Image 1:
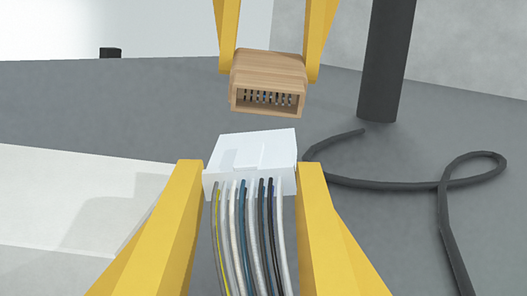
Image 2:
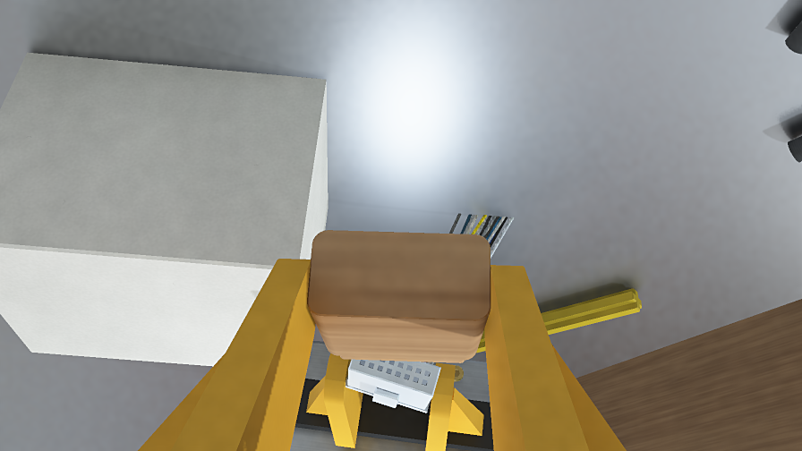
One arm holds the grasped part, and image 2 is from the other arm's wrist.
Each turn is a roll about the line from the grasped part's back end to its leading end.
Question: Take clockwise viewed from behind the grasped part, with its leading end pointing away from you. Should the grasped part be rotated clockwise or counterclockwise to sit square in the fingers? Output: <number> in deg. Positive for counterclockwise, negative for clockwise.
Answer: -9
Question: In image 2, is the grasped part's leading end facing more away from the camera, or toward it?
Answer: toward
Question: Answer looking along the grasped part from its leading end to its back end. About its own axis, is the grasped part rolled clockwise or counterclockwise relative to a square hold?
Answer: clockwise
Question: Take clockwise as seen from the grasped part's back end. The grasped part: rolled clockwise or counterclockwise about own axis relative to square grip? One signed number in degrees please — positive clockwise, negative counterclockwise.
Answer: -9
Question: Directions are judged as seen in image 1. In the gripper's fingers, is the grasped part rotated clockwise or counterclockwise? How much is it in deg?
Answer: 9° counterclockwise
